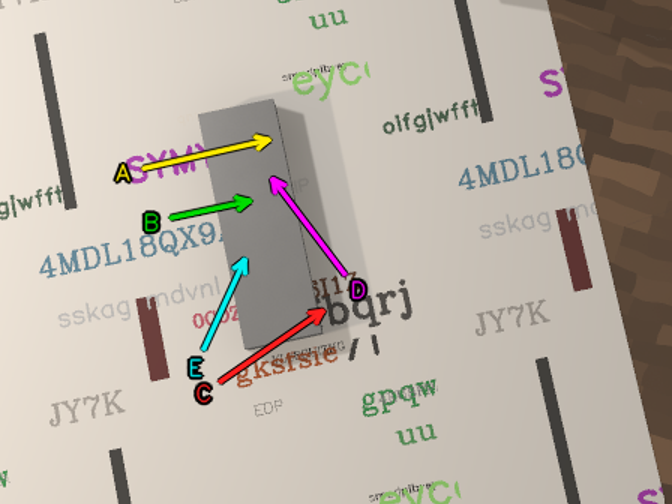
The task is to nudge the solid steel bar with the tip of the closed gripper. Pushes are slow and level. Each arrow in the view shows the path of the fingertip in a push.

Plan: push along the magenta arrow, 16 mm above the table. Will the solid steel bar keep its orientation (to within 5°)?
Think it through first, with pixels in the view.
The push goes from [344, 274] to [272, 179].
In the view, it goes mostly up.
The center of mass is at [260, 224].
The push's line passes right of the center of mass.
Pushing up, right of the center of mass, turns it counterclockwise.
Answer: No
